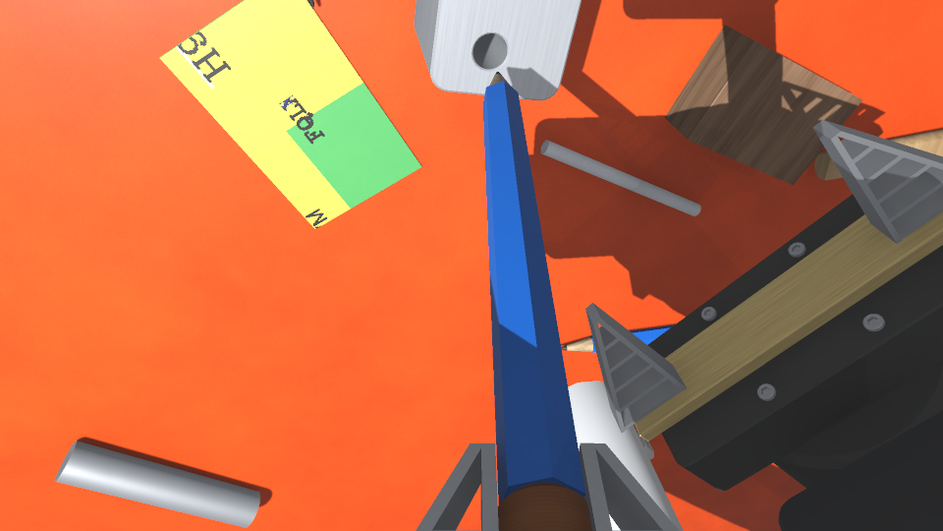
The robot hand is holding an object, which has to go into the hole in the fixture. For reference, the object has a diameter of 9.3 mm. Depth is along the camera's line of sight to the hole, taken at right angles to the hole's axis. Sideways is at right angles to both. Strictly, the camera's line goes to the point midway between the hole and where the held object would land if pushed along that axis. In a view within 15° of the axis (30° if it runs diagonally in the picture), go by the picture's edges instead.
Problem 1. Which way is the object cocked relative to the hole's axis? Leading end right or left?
right
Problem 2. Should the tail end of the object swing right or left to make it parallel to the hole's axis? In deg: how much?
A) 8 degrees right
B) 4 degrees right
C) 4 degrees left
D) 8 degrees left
A
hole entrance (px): (490, 52)
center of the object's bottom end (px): (497, 73)
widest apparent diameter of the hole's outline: 37 px
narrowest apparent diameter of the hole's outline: 34 px
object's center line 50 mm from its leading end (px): (506, 156)
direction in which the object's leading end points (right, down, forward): [0.00, -0.61, 0.80]
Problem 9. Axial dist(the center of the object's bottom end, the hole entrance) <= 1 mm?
no
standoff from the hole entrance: 11.6 mm
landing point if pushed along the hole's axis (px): (489, 59)
